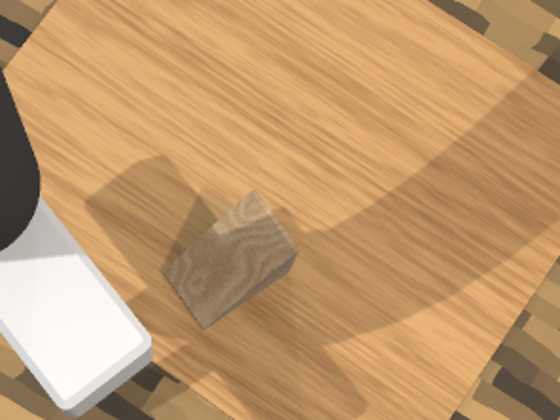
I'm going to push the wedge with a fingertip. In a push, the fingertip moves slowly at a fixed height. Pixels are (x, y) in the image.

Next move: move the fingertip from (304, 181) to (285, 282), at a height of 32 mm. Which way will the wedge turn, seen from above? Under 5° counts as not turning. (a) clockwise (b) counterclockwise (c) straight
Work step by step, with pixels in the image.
In the image, it goes mostly down.
The center of mass is at (240, 256). Projected to the push's height, it's at (242, 246).
The push's line passes right of the center of mass.
Pushing down, right of the center of mass, turns it clockwise.
Answer: a
